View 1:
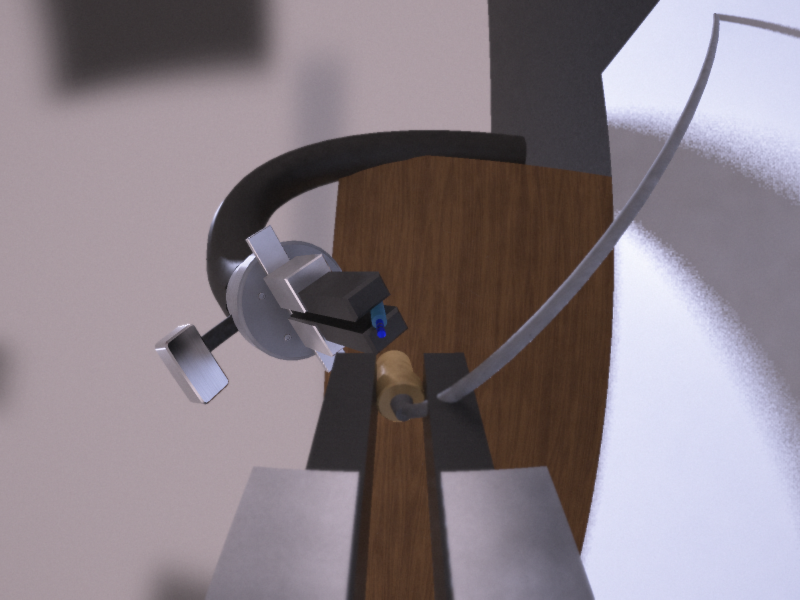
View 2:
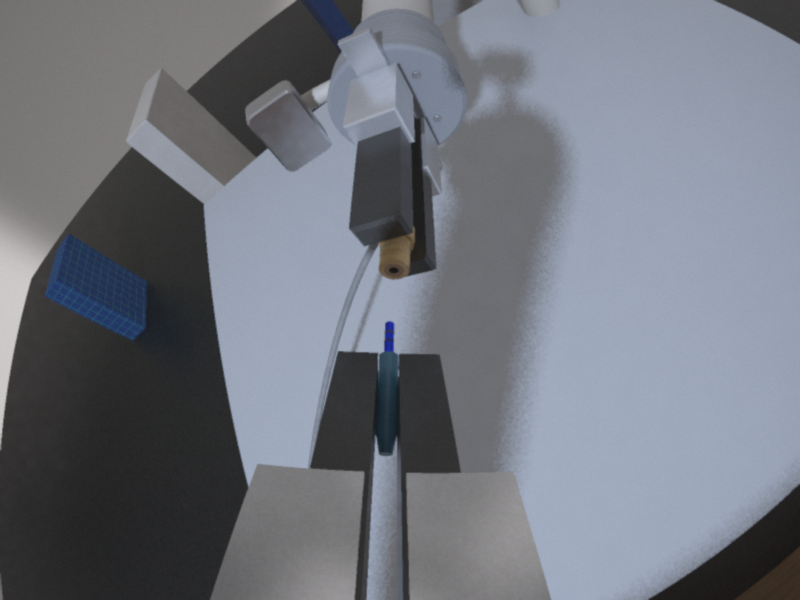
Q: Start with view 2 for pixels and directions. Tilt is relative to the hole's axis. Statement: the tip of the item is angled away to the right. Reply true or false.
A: false
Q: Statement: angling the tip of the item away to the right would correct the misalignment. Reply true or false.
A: true
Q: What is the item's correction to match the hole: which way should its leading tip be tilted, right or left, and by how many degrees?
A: Right, 2 degrees
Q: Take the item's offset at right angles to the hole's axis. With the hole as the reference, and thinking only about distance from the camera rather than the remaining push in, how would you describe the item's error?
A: Closer to the camera than the target
